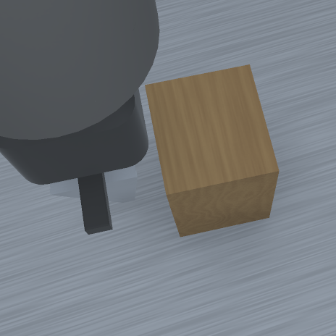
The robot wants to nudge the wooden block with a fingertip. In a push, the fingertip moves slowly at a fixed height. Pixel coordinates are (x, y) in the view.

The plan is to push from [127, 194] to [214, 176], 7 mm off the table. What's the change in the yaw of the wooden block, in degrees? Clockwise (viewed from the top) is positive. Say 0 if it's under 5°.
0
